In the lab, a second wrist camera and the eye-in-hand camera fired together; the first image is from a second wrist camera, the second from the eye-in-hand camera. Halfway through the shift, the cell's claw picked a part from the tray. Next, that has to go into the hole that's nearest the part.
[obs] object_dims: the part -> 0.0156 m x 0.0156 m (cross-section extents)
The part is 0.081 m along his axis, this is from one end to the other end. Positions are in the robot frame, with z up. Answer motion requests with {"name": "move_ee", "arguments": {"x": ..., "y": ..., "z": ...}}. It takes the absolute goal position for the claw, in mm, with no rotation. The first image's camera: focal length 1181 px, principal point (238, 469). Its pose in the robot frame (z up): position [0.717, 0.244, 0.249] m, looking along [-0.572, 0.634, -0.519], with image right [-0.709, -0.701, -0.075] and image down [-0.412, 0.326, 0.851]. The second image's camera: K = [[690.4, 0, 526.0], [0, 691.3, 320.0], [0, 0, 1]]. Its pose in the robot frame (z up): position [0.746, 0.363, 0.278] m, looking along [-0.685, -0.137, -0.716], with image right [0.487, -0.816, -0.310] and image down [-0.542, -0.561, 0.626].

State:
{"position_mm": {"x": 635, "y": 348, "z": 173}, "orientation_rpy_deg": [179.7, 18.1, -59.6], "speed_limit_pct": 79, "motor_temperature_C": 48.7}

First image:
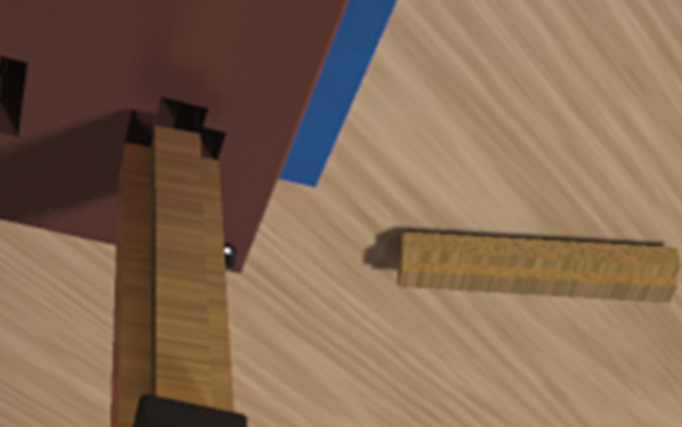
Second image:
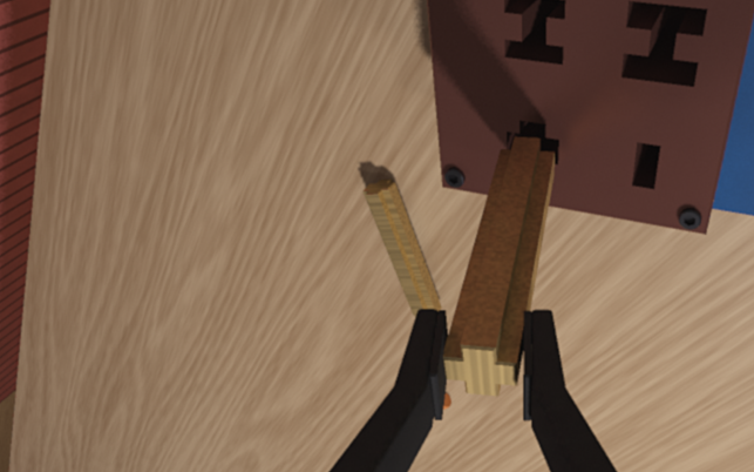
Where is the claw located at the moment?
{"x": 635, "y": 348, "z": 173}
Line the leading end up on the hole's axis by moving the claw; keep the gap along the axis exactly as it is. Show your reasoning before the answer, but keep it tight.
Now at {"x": 635, "y": 348, "z": 173}
Move by {"x": -1, "y": 1, "z": 0}
x: 635 - 1 = 634
y: 348 + 1 = 349
z: 173 + 0 = 173
Final answer: {"name": "move_ee", "arguments": {"x": 634, "y": 349, "z": 173}}
